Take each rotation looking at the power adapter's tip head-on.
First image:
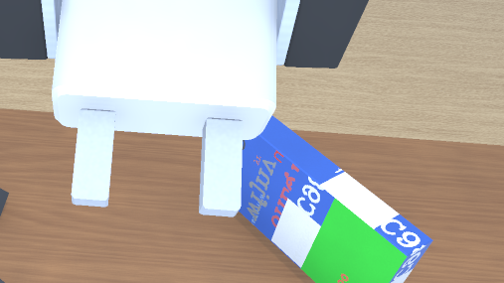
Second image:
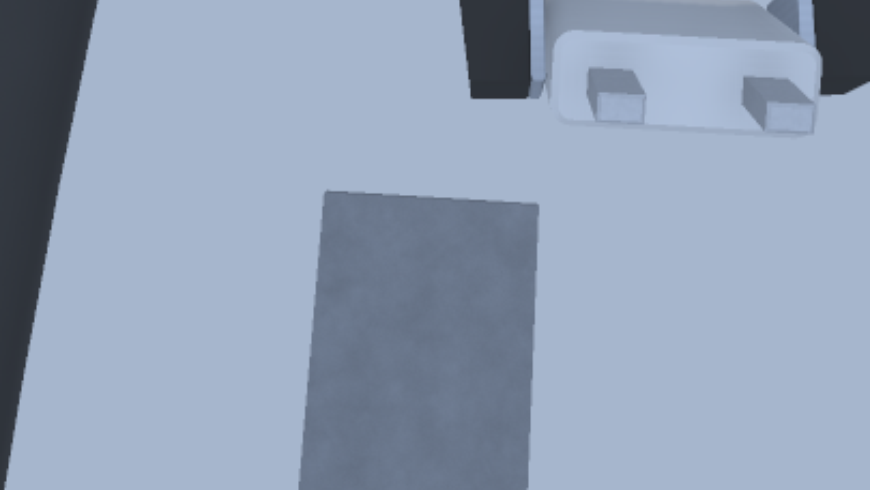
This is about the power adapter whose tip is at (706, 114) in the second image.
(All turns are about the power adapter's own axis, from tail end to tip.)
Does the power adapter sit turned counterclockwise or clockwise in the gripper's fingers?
Clockwise

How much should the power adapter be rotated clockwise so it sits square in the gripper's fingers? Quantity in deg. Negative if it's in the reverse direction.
-4
